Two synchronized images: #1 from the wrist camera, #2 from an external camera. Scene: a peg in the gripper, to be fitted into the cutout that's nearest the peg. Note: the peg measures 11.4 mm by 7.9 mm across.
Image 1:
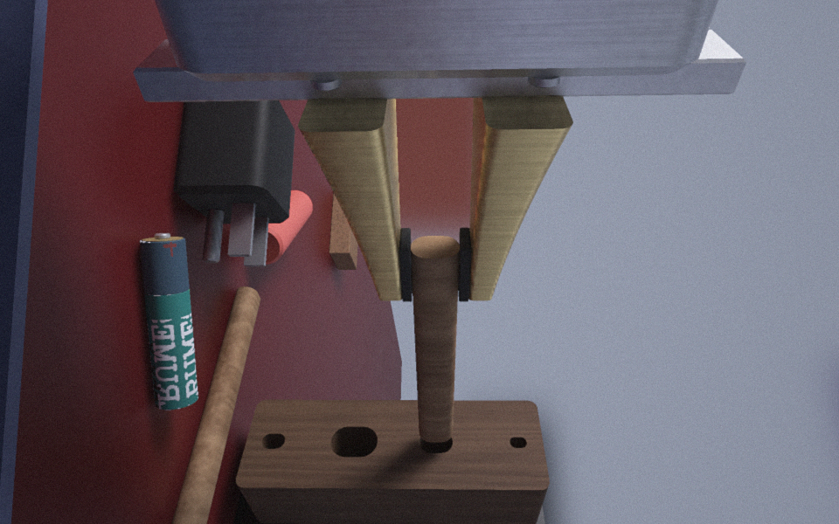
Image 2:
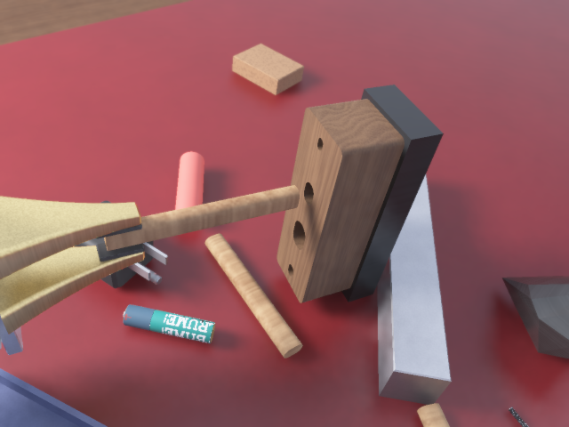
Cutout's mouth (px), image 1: (435, 441)
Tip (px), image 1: (435, 431)
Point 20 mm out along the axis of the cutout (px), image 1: (435, 410)
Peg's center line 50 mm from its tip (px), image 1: (435, 337)
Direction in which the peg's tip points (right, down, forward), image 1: [0.02, 0.73, 0.68]
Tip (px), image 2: (294, 196)
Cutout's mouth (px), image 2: (308, 193)
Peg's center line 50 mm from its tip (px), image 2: (186, 220)
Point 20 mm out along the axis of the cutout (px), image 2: (268, 202)
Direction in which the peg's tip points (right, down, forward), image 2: [0.90, -0.21, 0.38]
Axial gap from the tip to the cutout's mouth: 6.9 mm
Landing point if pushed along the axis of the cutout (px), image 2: (308, 193)
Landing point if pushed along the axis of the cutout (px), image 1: (435, 441)
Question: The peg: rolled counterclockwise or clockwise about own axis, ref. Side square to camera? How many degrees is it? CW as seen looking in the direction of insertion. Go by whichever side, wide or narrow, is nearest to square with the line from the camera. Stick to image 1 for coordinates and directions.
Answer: 0°
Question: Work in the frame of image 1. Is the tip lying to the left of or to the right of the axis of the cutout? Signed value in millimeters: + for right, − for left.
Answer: 0.0
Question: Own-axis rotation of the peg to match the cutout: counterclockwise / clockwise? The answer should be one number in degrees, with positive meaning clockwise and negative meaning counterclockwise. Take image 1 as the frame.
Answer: 0
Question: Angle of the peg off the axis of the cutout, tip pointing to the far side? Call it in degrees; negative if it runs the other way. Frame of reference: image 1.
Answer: 0
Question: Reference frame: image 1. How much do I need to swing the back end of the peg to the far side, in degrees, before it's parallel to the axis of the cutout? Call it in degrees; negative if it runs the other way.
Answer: 0
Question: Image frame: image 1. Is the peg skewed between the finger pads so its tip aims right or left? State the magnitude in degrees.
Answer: 0°
